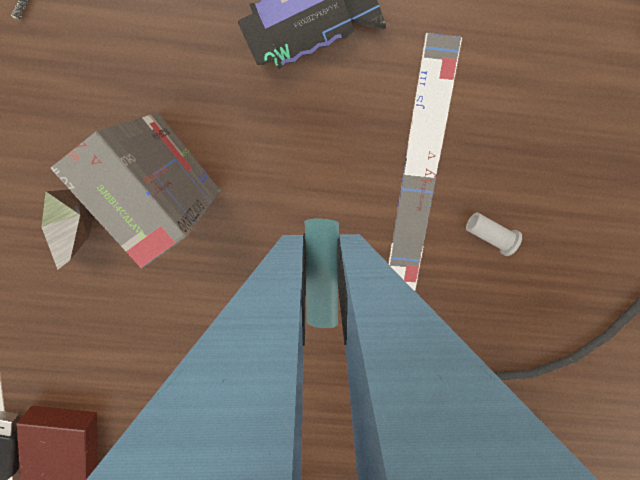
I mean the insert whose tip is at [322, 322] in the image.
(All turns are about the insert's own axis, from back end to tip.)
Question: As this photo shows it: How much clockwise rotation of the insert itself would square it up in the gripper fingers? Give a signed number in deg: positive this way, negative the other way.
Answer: -14
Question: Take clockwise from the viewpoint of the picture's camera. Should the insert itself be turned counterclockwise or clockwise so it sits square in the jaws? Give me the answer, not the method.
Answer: Counterclockwise
